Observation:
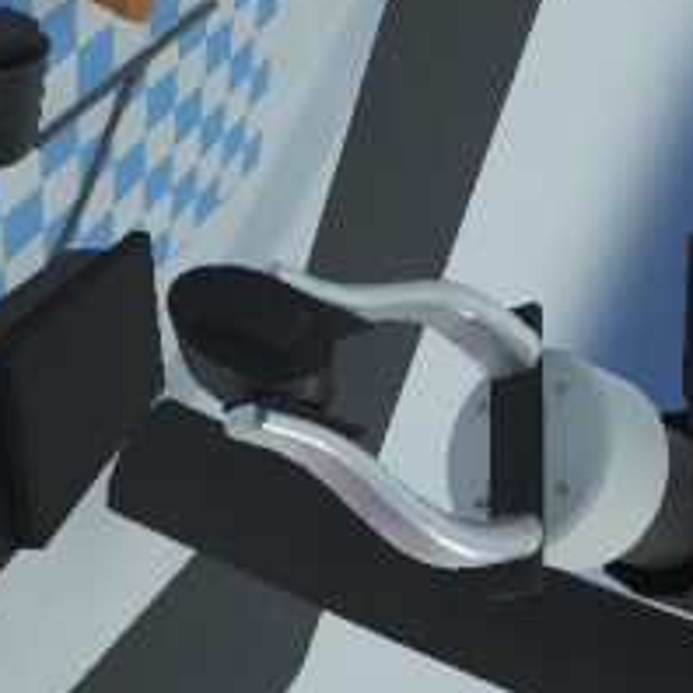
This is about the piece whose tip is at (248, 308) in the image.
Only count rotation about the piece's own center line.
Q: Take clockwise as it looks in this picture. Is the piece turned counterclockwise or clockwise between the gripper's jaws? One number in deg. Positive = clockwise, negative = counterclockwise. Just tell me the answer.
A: 24.0
